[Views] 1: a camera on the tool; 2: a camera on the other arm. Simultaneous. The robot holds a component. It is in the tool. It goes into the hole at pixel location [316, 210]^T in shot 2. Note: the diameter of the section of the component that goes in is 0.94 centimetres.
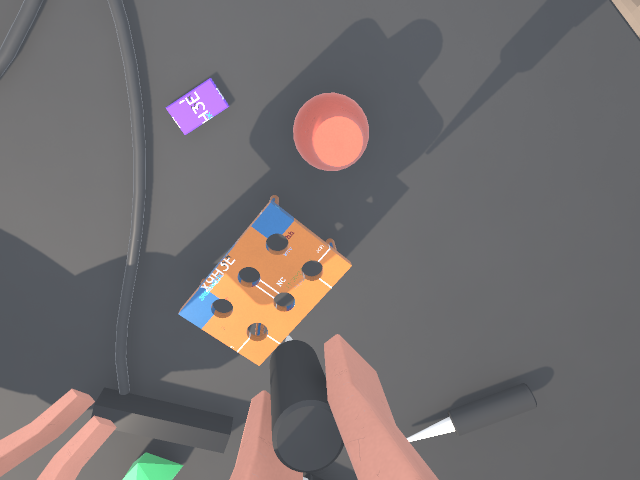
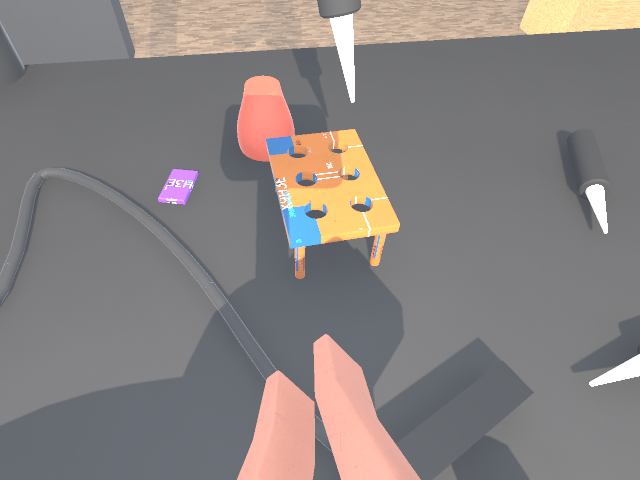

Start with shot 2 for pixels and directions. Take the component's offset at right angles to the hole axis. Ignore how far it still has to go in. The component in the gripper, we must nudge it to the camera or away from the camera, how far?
To the camera, 31 mm.

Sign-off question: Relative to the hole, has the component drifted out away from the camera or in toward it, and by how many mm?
Out away from the camera, 31 mm

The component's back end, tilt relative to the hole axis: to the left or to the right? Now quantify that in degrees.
14° left

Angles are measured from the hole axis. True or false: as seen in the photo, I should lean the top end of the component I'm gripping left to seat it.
False

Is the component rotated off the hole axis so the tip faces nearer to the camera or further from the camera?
Nearer

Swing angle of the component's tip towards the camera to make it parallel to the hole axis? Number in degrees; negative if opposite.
-13

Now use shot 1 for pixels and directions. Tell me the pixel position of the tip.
(288, 337)

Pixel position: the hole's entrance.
(222, 308)

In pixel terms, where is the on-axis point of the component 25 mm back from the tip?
(292, 355)

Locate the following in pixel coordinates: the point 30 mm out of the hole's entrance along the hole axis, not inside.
(212, 342)

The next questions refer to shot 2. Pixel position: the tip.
(353, 101)

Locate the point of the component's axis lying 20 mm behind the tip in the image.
(346, 53)

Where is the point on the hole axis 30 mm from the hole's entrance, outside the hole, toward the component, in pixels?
(318, 158)

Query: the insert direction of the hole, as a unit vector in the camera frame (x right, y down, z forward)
[-0.03, 0.64, 0.76]

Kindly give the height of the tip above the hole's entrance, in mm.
38

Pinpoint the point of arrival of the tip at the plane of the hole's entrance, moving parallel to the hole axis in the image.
(345, 168)

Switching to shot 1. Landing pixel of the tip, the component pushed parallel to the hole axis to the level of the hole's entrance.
(288, 295)

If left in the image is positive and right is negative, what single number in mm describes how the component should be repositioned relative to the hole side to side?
+32 mm
